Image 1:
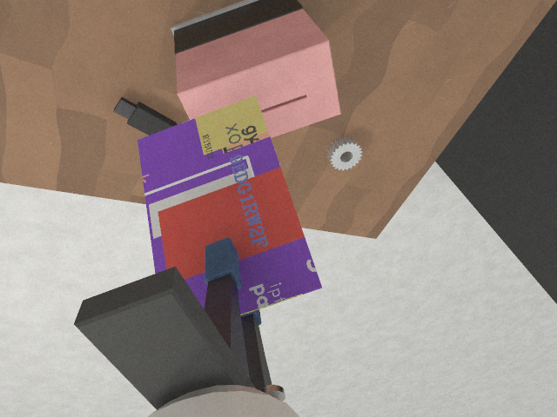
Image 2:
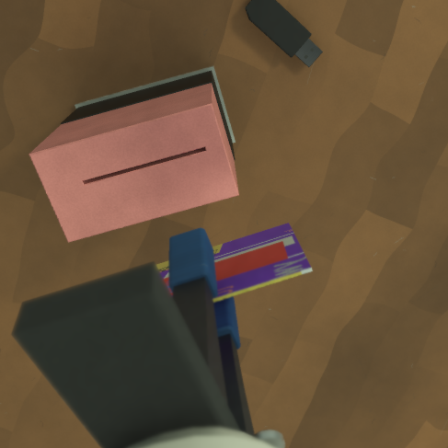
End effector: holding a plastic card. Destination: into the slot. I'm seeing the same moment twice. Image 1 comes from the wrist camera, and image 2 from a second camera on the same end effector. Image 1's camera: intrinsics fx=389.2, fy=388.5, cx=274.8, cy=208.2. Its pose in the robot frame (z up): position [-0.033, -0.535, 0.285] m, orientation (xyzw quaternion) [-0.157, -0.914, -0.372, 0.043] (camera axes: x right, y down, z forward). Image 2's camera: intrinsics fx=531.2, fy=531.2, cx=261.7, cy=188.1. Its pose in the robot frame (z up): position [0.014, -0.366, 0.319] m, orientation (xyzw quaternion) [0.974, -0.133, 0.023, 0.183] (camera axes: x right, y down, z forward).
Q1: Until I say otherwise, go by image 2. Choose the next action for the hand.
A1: Swing the plastic card's tail end 7° to the right and 17° away from the viewer, pivoting on its tip. Turn it 2° clockwise, as seen from its tail end. Shift the plastic card 35.3 mm to the left and 15.2 mm toward the viewer. Then push it straight in.
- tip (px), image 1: [196, 118]
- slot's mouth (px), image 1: [258, 112]
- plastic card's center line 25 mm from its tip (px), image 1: [207, 164]
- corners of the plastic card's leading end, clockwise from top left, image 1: [140, 138], [252, 95], [253, 97], [141, 139]
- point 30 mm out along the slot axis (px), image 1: [269, 143]
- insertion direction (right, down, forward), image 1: [-0.20, -0.67, 0.72]
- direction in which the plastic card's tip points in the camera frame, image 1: [-0.27, -0.84, 0.47]
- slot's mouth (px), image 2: [144, 166]
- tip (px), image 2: [222, 244]
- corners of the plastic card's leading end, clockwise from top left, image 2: [158, 263], [285, 223], [285, 225], [159, 265]
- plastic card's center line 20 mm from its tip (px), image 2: [218, 253]
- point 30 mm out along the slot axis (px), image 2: [135, 190]
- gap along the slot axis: 36.4 mm
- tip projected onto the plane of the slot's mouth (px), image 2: [220, 208]
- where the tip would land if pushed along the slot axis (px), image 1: [192, 81]
